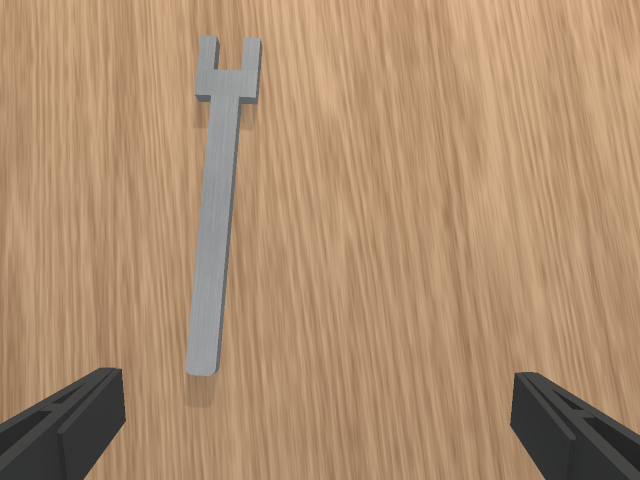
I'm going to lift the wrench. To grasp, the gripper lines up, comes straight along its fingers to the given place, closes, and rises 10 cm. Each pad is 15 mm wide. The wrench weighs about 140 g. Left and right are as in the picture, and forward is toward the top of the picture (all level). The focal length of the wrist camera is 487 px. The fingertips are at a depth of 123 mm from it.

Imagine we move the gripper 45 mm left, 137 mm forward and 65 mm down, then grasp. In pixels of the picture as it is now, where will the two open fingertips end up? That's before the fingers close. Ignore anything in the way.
[100, 39] and [328, 40]

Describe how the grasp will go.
The fingers miss it, and close on air.

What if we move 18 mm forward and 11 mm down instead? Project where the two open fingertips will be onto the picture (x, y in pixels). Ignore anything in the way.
[144, 322] and [493, 325]

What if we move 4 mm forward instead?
[125, 379] and [510, 384]

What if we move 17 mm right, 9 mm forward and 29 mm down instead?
[216, 350] and [529, 353]

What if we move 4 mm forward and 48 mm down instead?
[180, 360] and [459, 362]

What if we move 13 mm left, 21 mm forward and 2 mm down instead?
[85, 311] and [455, 315]

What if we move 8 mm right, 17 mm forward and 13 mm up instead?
[139, 327] and [563, 331]

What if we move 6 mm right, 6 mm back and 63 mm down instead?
[205, 383] and [464, 386]
